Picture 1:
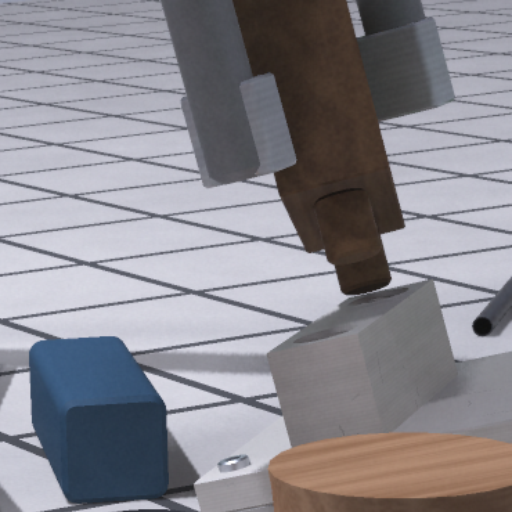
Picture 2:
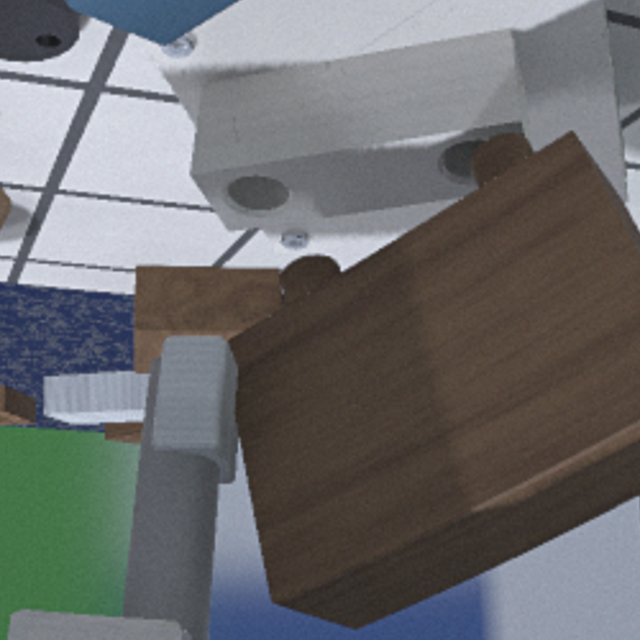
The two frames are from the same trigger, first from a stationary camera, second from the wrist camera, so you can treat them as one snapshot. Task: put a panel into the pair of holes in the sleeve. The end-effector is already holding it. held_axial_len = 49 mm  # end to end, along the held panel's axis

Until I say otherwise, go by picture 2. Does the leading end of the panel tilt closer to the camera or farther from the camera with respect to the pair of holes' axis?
Farther
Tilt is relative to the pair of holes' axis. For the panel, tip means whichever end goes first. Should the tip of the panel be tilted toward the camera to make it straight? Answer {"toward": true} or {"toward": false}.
{"toward": true}
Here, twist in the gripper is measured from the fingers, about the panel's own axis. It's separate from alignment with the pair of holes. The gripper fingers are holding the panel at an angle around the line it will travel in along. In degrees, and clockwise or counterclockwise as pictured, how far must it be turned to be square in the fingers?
29 degrees, clockwise
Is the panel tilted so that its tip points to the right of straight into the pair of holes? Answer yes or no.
no
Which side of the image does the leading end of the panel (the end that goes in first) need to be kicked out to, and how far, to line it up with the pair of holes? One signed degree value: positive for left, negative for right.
-14°
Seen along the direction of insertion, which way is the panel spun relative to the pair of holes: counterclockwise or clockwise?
It's spun counterclockwise.
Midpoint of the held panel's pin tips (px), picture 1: x=361, y=274
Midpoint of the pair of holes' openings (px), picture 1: x=352, y=314
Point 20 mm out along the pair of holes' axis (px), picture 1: x=321, y=198
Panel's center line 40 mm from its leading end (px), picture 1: x=303, y=48
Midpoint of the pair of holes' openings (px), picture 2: x=364, y=180
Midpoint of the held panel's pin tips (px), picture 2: x=402, y=214
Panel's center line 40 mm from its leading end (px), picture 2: x=487, y=460
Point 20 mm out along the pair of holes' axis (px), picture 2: x=362, y=303
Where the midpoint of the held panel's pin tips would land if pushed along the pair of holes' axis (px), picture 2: x=401, y=181
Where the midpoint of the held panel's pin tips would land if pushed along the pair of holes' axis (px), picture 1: x=370, y=306
